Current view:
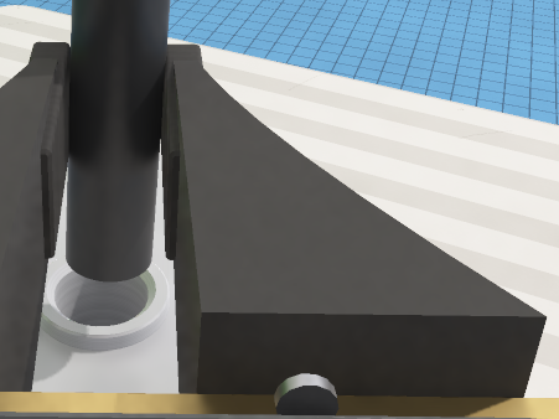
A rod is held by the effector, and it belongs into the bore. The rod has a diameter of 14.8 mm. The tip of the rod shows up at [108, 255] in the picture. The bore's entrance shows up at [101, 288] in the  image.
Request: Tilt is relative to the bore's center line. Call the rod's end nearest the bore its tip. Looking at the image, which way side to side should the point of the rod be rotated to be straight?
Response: Right
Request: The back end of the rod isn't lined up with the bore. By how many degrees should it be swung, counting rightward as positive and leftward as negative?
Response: -2°
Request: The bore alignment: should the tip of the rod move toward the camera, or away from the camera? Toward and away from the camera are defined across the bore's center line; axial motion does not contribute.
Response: Away
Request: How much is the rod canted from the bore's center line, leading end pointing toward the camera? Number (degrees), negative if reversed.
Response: 3
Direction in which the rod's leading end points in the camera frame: [-0.06, 0.92, 0.39]
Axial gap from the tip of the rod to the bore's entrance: 14.2 mm
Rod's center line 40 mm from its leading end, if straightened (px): [109, 41]
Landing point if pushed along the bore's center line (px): [108, 320]
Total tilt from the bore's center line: 4°
